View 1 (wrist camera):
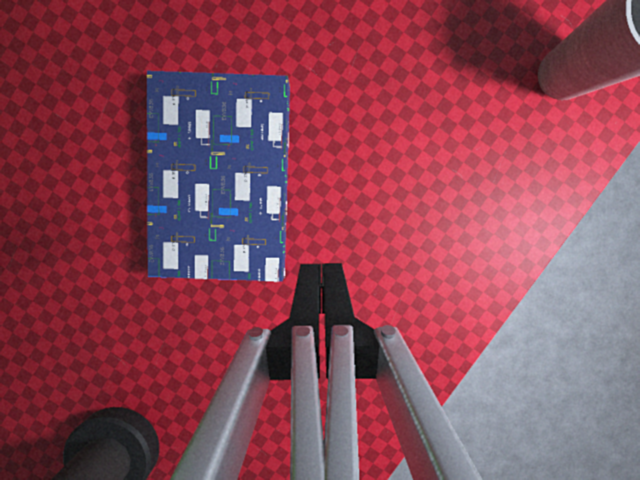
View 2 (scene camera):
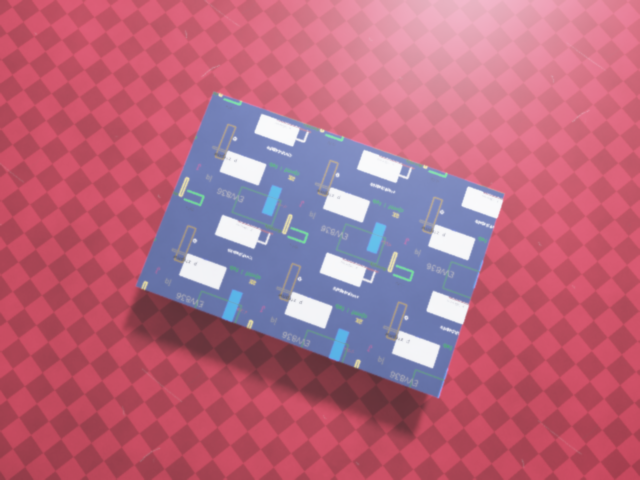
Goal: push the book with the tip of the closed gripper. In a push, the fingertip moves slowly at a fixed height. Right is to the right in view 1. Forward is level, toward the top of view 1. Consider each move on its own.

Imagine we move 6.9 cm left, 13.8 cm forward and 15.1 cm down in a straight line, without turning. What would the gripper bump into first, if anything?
The book

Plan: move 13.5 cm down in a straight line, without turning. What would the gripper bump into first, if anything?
Nothing

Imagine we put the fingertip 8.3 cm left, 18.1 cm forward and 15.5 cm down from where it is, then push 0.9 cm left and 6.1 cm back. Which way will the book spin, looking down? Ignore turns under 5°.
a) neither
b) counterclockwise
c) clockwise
a
